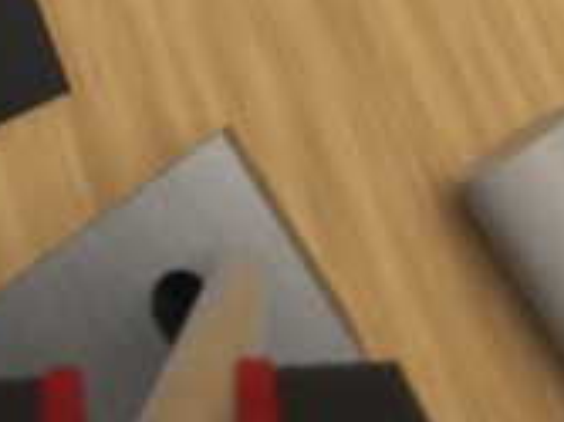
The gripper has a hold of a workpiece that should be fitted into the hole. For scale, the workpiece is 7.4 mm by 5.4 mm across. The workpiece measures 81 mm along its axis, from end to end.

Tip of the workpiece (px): (240, 288)
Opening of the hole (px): (185, 312)
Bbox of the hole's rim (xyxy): [150, 269, 221, 355]
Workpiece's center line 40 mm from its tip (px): (211, 386)
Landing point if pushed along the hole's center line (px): (242, 274)
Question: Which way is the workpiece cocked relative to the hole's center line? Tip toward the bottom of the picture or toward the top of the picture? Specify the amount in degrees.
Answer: 0°
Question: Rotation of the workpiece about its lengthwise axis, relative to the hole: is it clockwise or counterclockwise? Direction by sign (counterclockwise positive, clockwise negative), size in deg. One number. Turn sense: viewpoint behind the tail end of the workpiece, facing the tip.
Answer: -32
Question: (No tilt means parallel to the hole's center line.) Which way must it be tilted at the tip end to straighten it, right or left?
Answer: left
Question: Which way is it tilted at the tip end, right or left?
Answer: right
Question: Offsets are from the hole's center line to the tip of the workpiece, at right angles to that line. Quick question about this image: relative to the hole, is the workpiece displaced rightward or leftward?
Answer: It's displaced rightward.
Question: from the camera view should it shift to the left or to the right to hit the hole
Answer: to the left
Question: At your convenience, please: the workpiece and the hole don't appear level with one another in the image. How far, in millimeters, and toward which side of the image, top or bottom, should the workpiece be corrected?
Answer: Toward the bottom, 3 mm
